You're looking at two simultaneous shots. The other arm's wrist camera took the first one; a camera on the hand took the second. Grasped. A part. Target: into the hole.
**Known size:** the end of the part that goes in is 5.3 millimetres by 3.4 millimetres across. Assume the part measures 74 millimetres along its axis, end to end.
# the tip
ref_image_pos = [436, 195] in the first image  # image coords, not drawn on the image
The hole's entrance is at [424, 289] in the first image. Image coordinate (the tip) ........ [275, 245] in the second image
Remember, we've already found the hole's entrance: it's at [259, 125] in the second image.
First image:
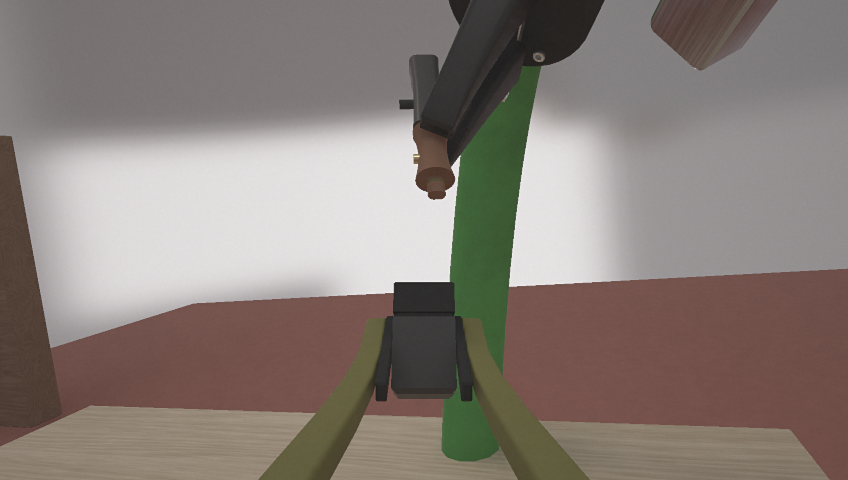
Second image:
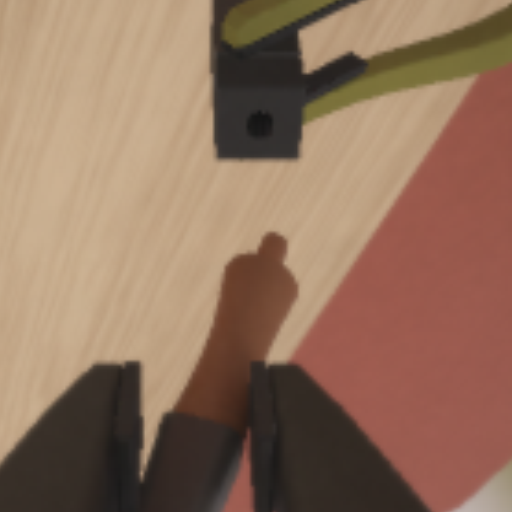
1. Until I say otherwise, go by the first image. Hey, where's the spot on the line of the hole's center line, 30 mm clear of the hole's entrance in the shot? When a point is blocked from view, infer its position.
[424, 188]

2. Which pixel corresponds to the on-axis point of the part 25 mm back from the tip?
[431, 142]

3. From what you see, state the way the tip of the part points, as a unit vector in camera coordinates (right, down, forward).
[0.05, 0.73, -0.68]

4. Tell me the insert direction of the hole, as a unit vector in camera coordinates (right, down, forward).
[0.00, 0.92, -0.40]

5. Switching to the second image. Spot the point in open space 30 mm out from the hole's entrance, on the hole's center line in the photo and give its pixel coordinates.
[274, 275]

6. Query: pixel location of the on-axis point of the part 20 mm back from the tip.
[229, 368]

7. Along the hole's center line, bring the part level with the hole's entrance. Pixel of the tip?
[261, 107]

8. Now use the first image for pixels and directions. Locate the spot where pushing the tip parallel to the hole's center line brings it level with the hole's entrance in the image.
[437, 289]

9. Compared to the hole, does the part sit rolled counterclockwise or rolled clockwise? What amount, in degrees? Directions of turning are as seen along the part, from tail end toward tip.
2° counterclockwise

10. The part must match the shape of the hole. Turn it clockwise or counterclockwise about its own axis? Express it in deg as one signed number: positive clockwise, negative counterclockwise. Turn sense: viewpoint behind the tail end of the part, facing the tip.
2

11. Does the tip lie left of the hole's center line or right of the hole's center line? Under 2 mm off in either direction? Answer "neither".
right

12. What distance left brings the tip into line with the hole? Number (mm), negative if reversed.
3.6

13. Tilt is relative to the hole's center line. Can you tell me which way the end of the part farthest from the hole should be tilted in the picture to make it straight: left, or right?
Right

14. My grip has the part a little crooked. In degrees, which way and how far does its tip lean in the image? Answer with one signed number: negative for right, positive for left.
-3°

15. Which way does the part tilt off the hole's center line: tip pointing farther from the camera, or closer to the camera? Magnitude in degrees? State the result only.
20° closer

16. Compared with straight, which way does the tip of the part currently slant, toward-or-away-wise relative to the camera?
Toward the camera

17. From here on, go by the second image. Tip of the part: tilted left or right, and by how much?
Right by 20°

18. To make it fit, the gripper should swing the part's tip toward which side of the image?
Left
